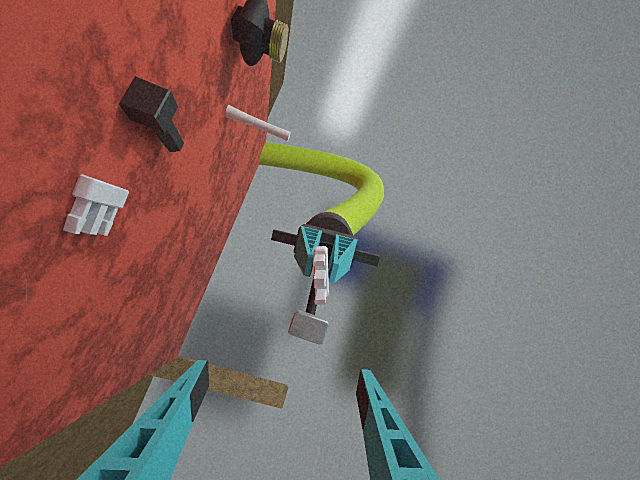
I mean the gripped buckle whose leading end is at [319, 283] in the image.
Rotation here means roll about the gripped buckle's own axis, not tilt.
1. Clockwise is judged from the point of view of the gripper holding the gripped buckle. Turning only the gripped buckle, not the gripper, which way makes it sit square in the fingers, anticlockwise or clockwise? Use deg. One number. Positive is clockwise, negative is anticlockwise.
-15.9

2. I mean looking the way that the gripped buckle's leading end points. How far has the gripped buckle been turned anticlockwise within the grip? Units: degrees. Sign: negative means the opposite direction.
-15.9

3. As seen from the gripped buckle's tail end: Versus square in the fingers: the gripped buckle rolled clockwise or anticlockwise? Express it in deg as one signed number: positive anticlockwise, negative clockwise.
-15.9

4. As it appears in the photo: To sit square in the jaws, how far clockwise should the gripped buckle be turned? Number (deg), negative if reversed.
15.9

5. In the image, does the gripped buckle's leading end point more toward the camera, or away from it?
toward
